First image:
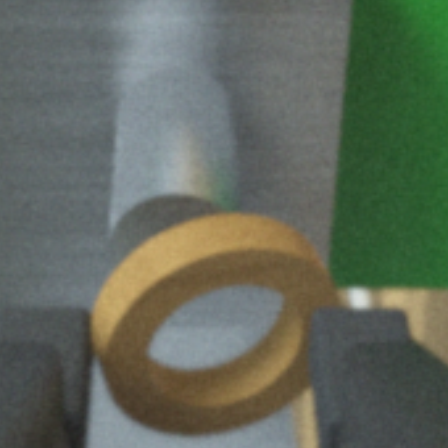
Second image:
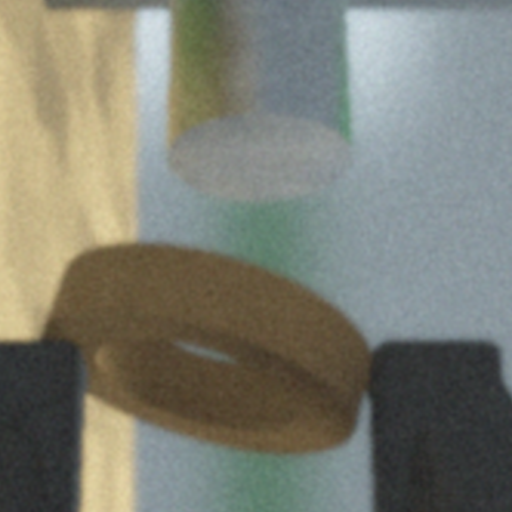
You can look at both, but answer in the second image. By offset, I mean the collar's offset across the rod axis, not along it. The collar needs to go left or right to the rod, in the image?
Right
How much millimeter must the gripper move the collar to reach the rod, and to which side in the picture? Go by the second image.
3.1 mm to the right
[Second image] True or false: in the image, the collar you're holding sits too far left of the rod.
True
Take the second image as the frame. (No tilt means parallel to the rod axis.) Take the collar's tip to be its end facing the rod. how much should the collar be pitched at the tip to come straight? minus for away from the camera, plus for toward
+1.6°
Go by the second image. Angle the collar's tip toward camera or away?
toward
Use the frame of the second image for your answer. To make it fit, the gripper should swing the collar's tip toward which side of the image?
Left
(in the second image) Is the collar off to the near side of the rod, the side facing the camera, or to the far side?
far
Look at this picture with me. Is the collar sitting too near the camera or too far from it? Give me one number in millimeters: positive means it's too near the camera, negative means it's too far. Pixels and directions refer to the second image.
-1.8 mm
